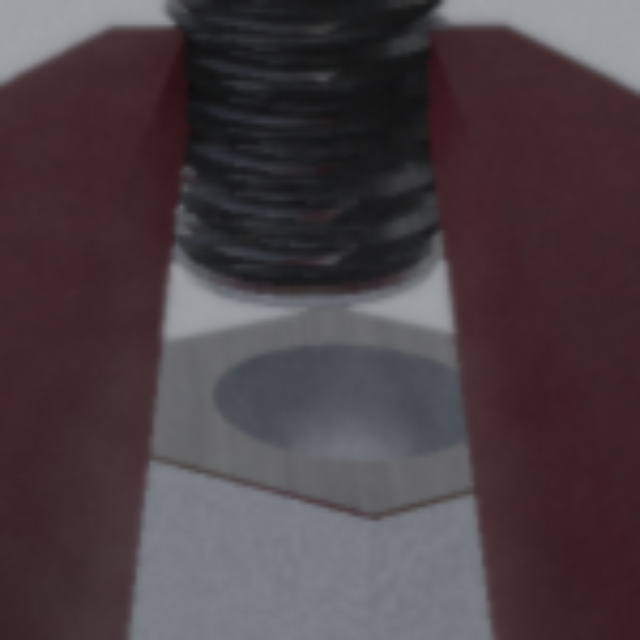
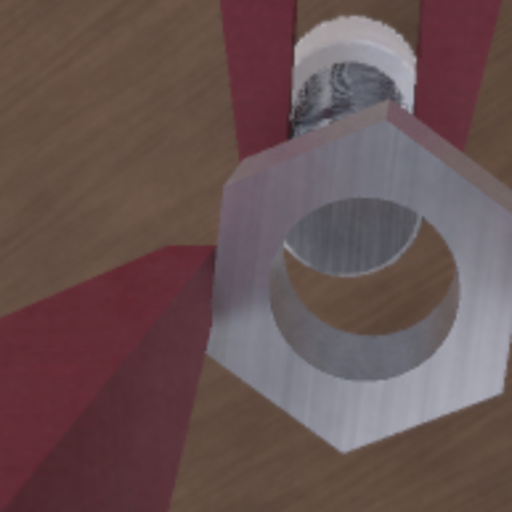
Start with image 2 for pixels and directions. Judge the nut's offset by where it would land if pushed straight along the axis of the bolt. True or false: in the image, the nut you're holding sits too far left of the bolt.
False

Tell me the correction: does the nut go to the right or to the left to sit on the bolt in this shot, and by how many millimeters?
To the left, 3 millimeters

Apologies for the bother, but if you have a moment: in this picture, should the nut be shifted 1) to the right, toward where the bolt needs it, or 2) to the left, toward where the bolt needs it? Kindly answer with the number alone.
2

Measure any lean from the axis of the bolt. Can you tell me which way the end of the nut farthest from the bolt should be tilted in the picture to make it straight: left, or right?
Right

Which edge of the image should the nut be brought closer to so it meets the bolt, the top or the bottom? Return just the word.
top

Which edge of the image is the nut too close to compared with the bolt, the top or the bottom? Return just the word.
bottom
